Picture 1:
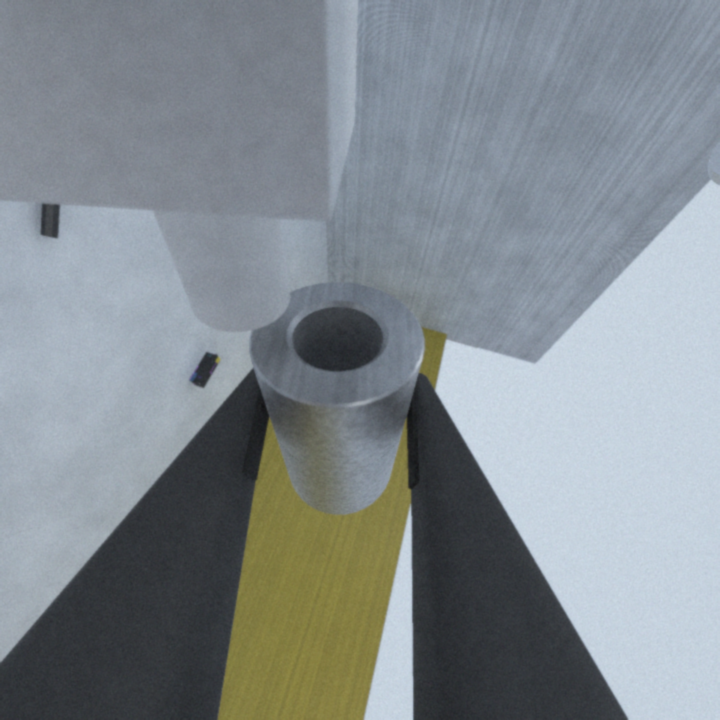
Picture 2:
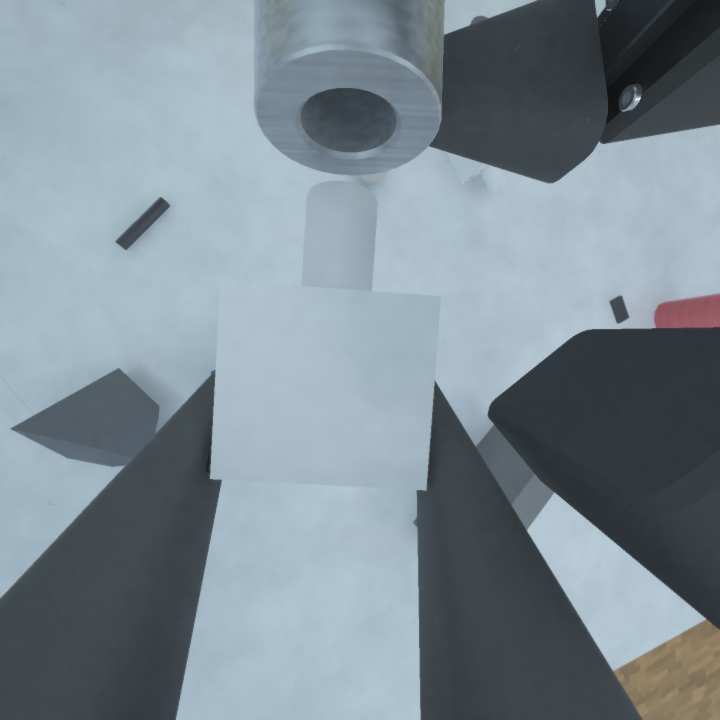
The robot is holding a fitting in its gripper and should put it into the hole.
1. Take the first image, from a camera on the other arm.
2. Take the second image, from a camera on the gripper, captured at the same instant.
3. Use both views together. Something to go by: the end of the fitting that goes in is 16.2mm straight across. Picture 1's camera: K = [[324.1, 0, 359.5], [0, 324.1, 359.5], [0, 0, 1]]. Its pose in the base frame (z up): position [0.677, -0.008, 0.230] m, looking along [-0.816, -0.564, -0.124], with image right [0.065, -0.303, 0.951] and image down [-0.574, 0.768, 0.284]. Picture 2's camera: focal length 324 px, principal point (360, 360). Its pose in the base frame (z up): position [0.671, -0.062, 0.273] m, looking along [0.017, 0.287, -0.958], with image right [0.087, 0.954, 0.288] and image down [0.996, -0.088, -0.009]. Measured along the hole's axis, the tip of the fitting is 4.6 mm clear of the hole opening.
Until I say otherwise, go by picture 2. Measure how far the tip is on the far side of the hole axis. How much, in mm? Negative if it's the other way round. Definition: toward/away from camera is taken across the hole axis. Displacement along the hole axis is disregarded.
16.6
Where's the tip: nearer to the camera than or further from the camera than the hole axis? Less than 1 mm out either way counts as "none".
further
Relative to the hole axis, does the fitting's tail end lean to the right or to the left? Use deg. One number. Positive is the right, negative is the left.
-3
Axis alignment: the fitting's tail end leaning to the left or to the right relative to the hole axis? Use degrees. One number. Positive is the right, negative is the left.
-3
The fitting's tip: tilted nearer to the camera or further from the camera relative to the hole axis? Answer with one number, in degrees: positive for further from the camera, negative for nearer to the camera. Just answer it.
0
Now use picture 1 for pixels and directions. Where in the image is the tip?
(243, 303)
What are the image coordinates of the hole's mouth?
(337, 332)
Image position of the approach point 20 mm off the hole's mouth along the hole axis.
(335, 227)
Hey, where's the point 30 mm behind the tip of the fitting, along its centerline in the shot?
(186, 77)
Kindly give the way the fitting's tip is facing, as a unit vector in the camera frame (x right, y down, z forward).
[-0.05, 0.69, 0.72]
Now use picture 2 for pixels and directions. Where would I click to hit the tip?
(342, 198)
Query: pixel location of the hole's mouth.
(348, 129)
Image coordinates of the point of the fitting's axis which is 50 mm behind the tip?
(328, 415)
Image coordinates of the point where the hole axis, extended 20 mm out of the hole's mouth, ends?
(346, 244)
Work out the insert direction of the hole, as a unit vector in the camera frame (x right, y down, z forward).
[0.02, -1.00, -0.05]
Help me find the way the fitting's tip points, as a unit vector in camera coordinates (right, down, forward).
[0.07, -1.00, -0.04]
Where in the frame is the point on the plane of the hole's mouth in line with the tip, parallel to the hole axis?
(343, 177)
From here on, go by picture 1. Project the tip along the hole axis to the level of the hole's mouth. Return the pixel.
(249, 322)
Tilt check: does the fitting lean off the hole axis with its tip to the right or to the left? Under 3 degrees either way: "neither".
neither
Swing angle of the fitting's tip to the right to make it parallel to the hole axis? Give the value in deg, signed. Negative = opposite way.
1
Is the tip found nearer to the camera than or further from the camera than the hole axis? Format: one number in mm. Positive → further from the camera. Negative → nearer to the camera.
5.9
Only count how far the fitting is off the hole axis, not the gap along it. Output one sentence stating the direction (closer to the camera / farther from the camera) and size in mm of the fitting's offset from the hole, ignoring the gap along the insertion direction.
The fitting is 5.9 mm farther from the camera.
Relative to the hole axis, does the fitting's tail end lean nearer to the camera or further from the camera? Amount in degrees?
further, 3 degrees
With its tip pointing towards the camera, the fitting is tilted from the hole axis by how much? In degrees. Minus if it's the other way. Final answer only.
3
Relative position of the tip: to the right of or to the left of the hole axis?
left
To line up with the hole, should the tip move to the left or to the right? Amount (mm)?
right, 15.6 mm
